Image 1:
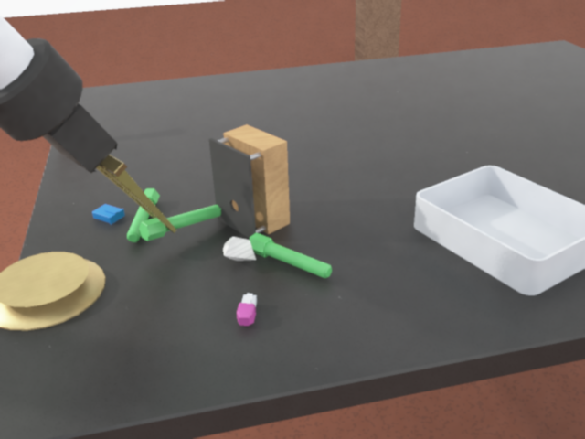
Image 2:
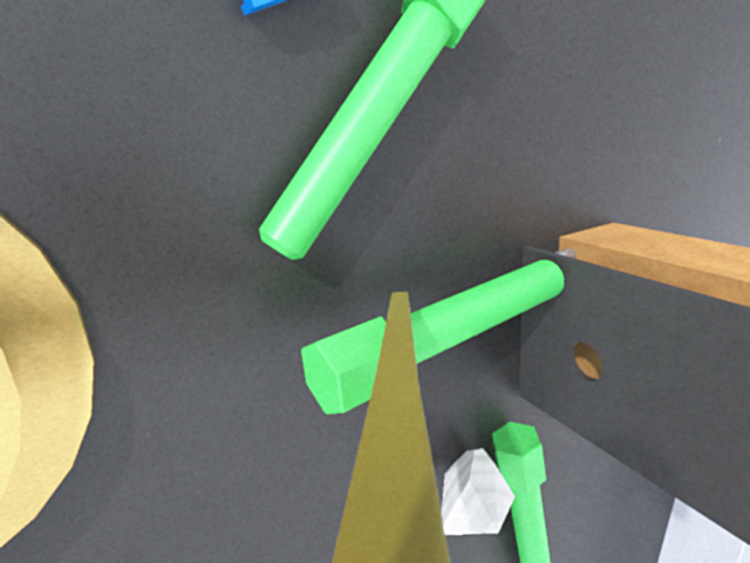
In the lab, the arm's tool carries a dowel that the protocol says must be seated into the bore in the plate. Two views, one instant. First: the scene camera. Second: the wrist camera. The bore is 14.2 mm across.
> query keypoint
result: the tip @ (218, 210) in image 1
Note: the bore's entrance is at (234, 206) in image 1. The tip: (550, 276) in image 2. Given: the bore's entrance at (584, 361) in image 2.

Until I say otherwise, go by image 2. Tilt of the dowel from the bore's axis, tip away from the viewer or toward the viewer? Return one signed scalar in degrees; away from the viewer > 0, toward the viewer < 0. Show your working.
Tip at (550, 276)
50 mm back along its center line: (448, 322)
If it were straight, that would be at (432, 313)
The difference has a component of 10.2 px toward the viewer
At about 1.75 px/mm, that's 10.2 / 1.75 = 5.8 mm
Its rear end leans asin(5.8 / 50) = 7° that way, so its tip points away from the viewer
So: 7

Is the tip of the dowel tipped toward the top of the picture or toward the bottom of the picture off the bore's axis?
Up
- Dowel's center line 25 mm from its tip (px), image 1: (200, 215)
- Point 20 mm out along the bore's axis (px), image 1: (219, 213)
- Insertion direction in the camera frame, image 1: [0.74, -0.36, 0.57]
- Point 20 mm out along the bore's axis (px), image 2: (541, 379)
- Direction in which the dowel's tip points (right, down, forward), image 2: [0.80, -0.27, 0.54]
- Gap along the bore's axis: 1.7 mm
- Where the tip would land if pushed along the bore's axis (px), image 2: (553, 275)
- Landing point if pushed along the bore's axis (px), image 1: (219, 209)

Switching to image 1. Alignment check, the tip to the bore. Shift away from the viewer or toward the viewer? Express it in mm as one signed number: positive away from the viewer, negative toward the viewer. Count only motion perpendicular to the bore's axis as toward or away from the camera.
-31.0

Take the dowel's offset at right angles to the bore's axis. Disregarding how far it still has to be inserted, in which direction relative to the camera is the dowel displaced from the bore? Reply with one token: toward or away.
away
